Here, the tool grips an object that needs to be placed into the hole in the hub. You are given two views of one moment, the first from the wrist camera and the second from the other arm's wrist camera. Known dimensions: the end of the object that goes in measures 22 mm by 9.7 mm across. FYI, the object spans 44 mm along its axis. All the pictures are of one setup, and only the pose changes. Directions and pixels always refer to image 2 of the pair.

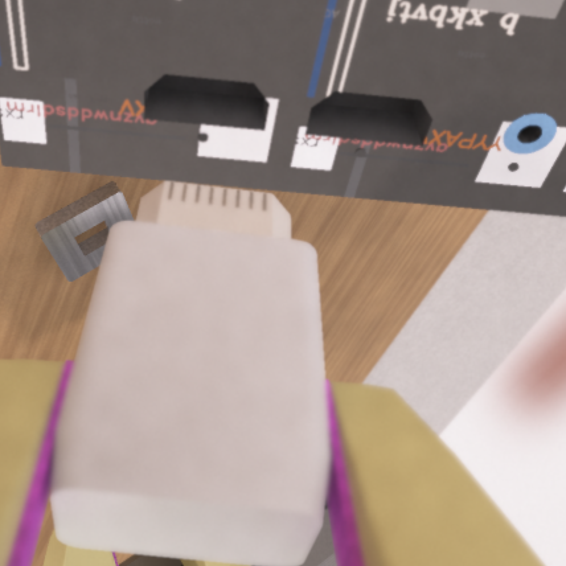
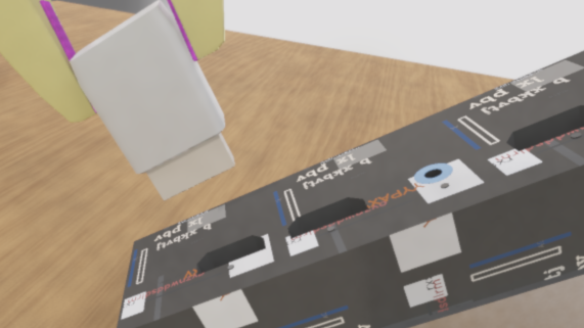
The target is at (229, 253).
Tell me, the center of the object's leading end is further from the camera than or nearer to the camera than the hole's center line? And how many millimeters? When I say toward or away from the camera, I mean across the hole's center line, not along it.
0.4 mm nearer
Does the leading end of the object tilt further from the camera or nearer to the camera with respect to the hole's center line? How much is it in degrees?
0.4 degrees nearer
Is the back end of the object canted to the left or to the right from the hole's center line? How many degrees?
2.3 degrees left

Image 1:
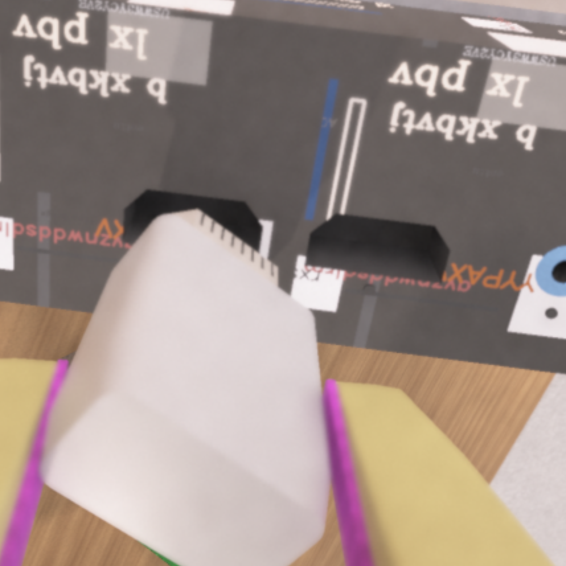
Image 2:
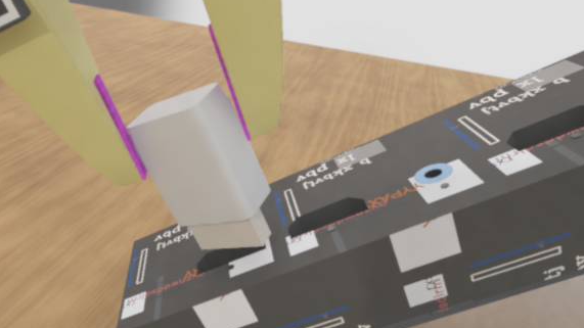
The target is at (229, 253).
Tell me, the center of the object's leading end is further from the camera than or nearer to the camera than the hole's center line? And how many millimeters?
3.6 mm nearer
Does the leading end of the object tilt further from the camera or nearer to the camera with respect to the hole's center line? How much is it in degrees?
1.4 degrees nearer
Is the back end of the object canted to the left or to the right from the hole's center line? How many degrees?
0.0 degrees

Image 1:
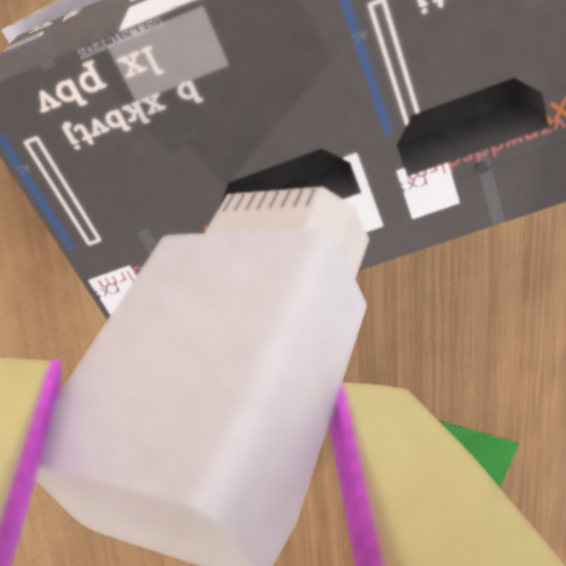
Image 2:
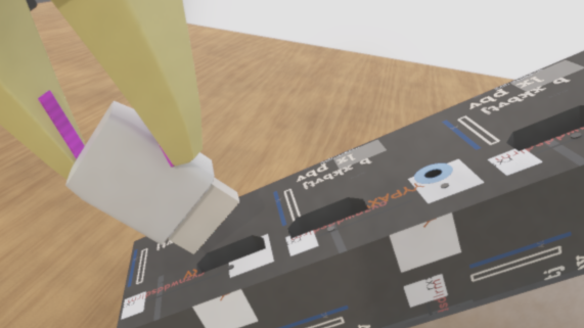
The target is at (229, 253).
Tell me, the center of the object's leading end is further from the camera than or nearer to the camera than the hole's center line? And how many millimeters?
2.6 mm further
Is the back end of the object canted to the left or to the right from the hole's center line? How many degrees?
28.1 degrees left

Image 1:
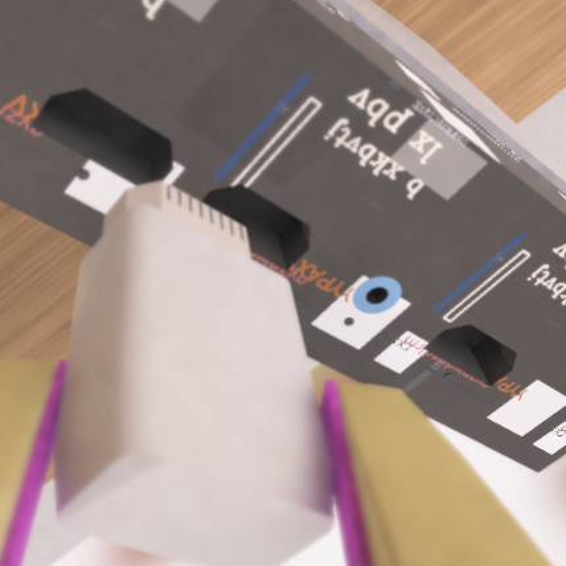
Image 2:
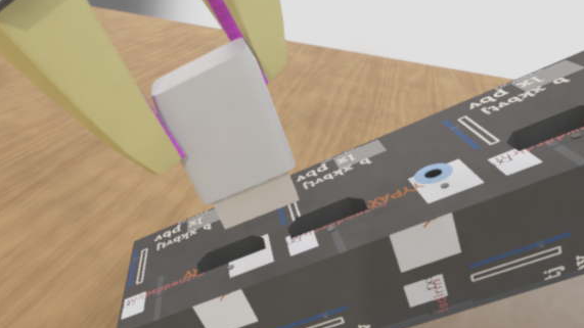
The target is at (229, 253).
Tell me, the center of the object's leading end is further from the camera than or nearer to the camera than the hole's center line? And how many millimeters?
2.7 mm nearer
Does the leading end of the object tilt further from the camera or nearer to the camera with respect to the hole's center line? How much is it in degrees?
2.5 degrees further
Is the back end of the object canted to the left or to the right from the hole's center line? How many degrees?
0.6 degrees right

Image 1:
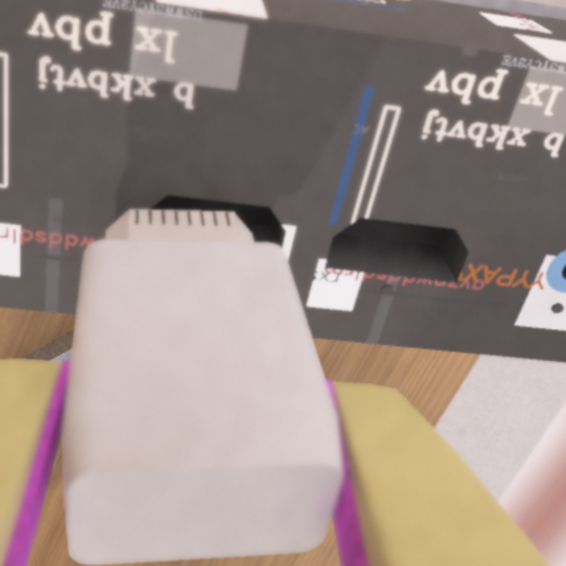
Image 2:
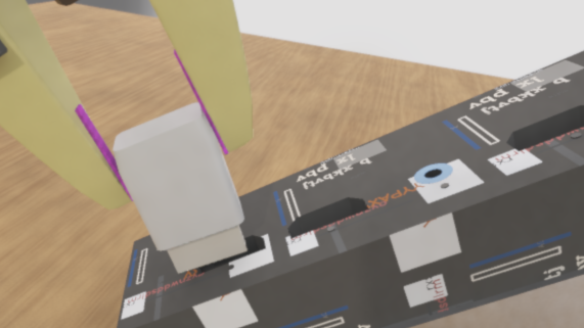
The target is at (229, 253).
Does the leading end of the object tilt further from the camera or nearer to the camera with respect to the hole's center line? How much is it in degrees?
2.5 degrees further
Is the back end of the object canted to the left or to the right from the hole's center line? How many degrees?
4.9 degrees right

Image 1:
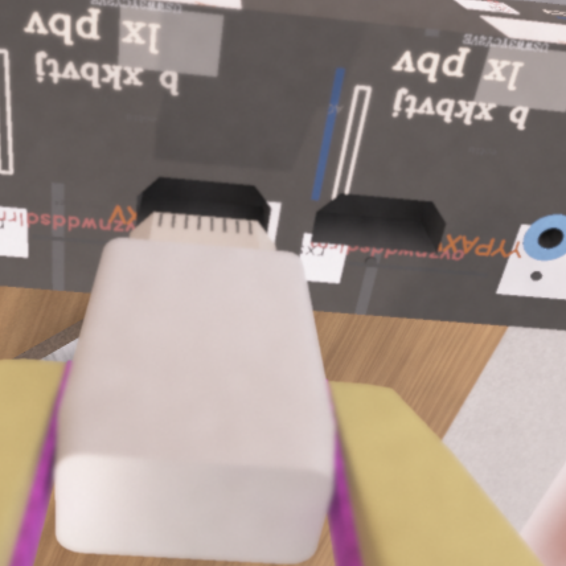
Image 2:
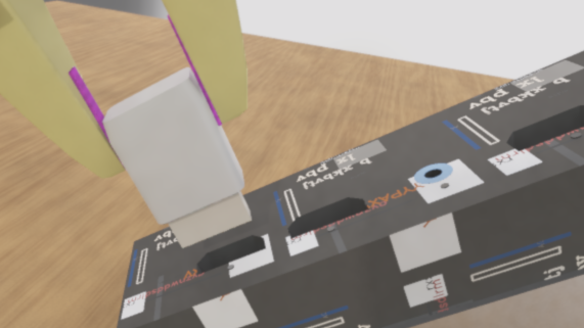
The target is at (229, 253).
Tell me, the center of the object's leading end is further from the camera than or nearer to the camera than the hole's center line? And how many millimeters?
0.0 mm
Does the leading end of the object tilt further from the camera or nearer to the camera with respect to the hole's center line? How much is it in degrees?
0.0 degrees
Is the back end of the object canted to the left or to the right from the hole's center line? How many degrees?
0.0 degrees
